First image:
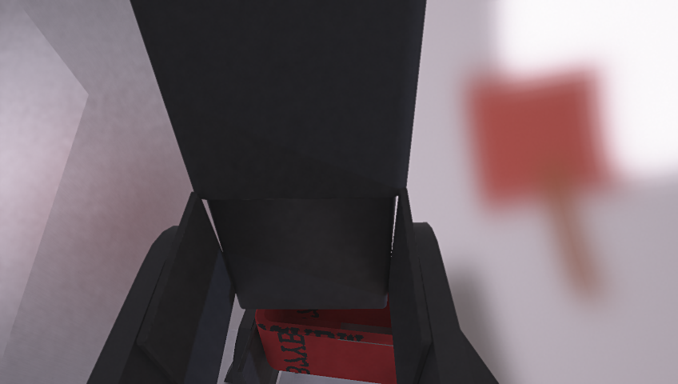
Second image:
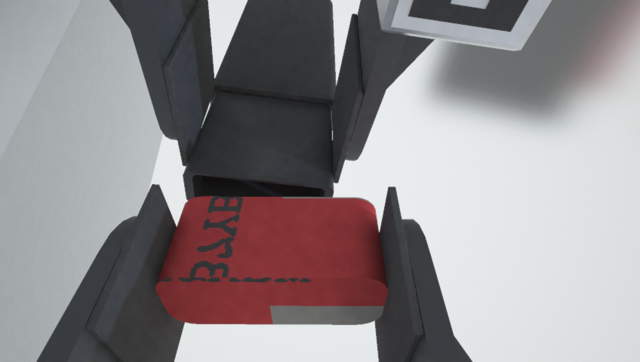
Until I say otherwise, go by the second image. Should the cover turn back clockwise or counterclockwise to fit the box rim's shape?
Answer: clockwise
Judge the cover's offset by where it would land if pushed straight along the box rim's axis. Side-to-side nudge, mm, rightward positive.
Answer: -4 mm
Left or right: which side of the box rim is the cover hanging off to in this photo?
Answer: right
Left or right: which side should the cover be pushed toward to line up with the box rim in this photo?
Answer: left
